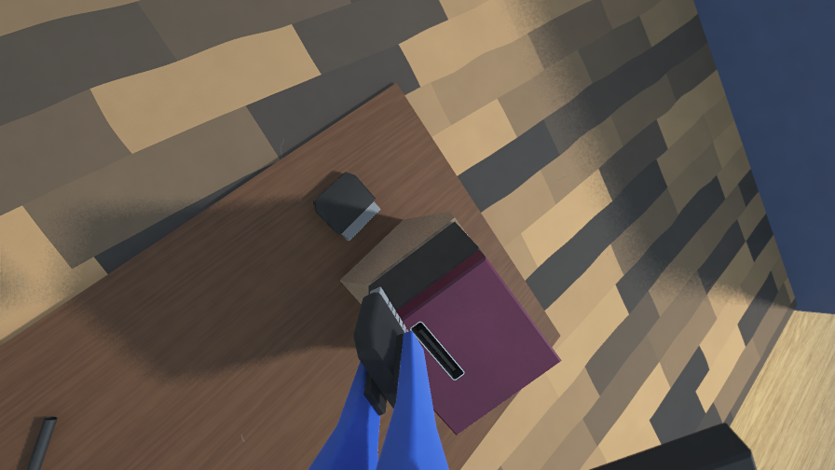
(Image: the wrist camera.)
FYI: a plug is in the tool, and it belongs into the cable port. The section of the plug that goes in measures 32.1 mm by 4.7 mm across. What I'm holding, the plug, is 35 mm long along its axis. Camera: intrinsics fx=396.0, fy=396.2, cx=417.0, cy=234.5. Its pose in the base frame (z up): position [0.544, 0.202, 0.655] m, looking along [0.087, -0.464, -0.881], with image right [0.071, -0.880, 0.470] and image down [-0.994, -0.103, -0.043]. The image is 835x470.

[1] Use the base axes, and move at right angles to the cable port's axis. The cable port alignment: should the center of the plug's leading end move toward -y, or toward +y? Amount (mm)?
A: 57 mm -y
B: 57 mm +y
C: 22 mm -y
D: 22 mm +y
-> C
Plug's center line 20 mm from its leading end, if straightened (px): (400, 349)
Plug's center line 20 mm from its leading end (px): (392, 355)

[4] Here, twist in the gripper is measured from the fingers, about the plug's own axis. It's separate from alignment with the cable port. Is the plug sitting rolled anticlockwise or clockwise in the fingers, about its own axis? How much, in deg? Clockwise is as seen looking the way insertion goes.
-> 0°
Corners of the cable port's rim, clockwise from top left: (410, 329), (420, 321), (464, 373), (454, 380)
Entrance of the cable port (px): (438, 351)

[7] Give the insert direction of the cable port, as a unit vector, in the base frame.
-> [0.33, -0.31, -0.89]

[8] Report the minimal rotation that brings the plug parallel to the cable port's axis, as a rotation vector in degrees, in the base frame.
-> [6, 7, 0]
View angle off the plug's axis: 33°
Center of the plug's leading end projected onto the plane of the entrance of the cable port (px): (393, 307)

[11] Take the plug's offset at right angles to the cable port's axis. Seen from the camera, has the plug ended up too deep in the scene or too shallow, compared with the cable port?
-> Too shallow

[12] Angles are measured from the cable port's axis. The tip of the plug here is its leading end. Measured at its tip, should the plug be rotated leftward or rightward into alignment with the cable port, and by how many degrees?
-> Leftward, 8°

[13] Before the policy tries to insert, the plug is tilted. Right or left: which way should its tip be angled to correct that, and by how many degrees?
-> Left, 8 degrees

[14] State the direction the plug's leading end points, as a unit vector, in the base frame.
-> [0.43, -0.40, -0.81]

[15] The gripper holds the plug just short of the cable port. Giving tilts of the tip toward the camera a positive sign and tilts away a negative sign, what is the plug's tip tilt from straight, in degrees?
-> +4°

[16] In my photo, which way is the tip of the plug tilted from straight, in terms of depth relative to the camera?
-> Toward the camera
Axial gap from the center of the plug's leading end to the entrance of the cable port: 13 mm
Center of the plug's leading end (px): (395, 321)

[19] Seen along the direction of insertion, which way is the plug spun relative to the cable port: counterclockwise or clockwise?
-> It's spun clockwise.

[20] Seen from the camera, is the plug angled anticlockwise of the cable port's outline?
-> No
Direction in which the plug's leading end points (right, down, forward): [0.00, -0.35, 0.94]
